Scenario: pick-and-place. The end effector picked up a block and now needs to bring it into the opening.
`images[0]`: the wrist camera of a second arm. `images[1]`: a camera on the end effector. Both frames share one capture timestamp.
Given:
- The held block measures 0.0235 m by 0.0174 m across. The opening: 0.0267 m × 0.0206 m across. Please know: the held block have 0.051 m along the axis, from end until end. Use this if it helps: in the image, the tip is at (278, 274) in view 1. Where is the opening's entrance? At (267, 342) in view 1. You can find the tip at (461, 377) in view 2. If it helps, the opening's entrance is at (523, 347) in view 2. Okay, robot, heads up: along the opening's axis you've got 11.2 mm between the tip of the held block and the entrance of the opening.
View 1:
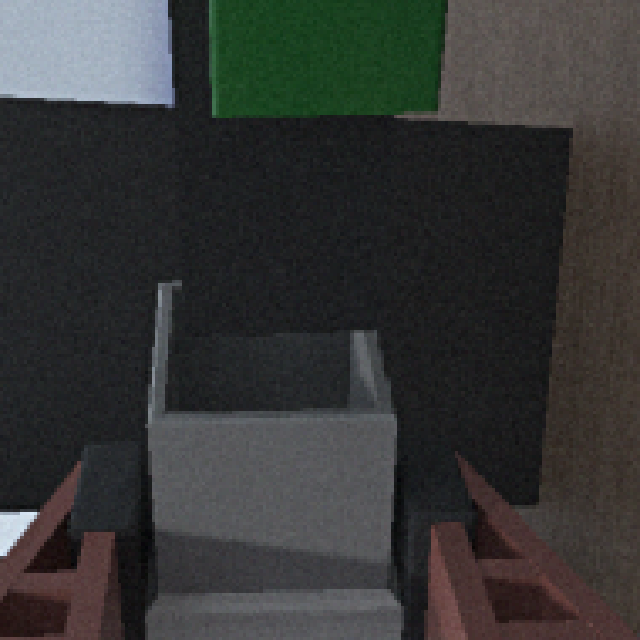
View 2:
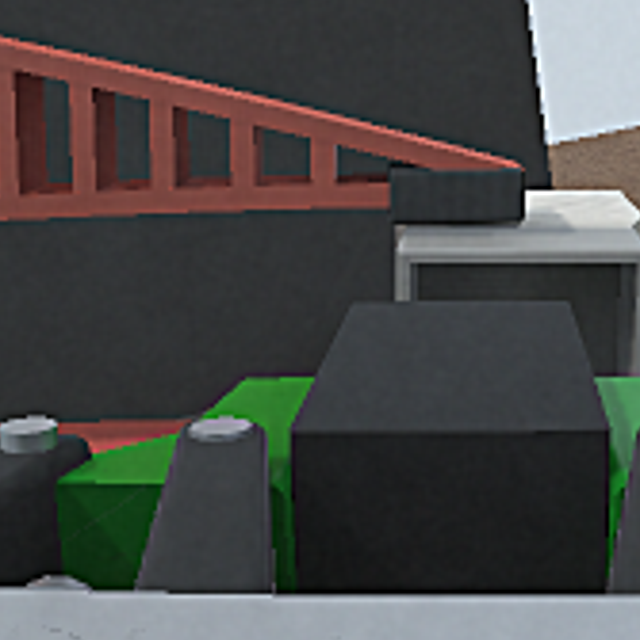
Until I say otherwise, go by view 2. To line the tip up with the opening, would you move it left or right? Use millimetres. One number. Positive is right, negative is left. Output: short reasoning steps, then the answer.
Tip at (461, 377), opening at (523, 347)
Gap along the axis ≈ 11.2 mm
Pushed straight in, it lands at (463, 355)
Its miss has a component of 60.0 px left
Scale that way ≈ 8.44 px/mm
Offset = 60.0 / 8.44 = 7.1 mm
Answer: 7.1
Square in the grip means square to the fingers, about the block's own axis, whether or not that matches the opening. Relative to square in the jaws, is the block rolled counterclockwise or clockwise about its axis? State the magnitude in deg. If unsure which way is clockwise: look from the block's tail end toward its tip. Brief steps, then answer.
Across its tip, its midline runs from (355, 378) to (568, 376)
Square in the fingers, that would run from (355, 377) to (568, 377)
So it's rolled about 0°
Answer: 0°
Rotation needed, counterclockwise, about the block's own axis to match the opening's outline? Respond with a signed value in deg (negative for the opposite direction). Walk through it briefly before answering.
Across its tip, its midline runs from (355, 378) to (568, 376)
Matched to the opening, that would run from (355, 377) to (568, 377)
So it's rolled about 0°
Answer: 0
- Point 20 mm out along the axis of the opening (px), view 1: (265, 159)
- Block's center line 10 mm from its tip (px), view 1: (278, 174)
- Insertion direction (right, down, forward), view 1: [0.01, 0.84, 0.54]
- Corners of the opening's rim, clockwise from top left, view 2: (409, 262), (637, 262), (633, 430), (411, 430)
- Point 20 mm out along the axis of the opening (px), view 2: (528, 389)
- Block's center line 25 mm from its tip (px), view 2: (457, 441)
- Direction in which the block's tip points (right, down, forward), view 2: [0.00, -0.26, 0.97]
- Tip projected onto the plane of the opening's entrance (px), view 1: (278, 376)
